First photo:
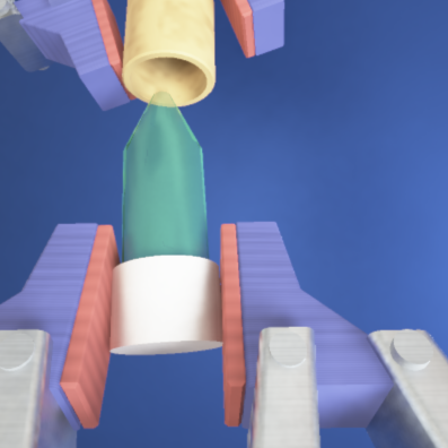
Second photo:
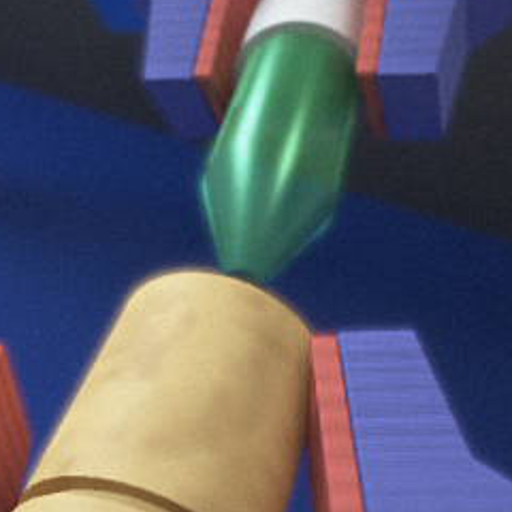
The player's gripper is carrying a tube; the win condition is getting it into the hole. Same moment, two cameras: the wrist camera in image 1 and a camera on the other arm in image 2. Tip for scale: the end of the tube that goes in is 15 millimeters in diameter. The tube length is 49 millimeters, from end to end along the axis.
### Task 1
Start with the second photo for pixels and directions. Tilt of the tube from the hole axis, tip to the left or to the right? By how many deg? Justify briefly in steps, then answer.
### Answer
Tip at (242, 282)
30 mm back along its center line: (292, 112)
If it were straight, that would be at (307, 125)
The difference has a component of 18.7 px to the left
At about 8.04 px/mm, that's 18.7 / 8.04 = 2.3 mm
Its tail end leans asin(2.3 / 30) = 4° that way, so its tip points to the right
Answer: 4° right

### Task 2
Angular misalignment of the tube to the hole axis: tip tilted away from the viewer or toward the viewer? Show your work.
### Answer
Tip at (242, 282)
30 mm back along its center line: (292, 112)
If it were straight, that would be at (307, 125)
The difference has a component of 6.0 px toward the viewer
At about 6.85 px/mm, that's 6.0 / 6.85 = 0.9 mm
Its tail end leans asin(0.9 / 30) = 2° that way, so its tip points away from the viewer
Answer: Away

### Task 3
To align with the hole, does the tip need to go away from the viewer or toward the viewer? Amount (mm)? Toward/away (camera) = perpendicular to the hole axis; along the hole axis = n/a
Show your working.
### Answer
The second photo: tip at (242, 282), hole at (220, 348)
The first photo: tip at (161, 97), hole at (168, 82)
Let g be the gap along the axis, d the offset away from the second photo's camera, and s the offset to the right in the second photo
s ≈ -0.5 mm
In the second photo it looks 6.8 mm out along the axis: 0.77 g - 0.64 d = 6.8
In the first photo it looks 3.0 mm out along the axis: 0.81 g + 0.5 d + 0.3 s = 3.0
Solving: g = 6.0 mm, d = -3.4 mm
Answer: 3.4 mm away
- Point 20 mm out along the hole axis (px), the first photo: (166, 165)
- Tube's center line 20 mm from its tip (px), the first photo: (164, 184)
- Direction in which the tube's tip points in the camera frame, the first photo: [-0.07, -0.91, 0.42]
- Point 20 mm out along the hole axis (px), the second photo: (271, 223)
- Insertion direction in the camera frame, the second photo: [-0.29, 0.64, -0.71]
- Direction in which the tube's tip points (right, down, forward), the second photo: [-0.23, 0.69, -0.69]
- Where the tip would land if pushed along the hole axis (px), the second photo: (225, 324)
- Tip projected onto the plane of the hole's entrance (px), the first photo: (162, 72)
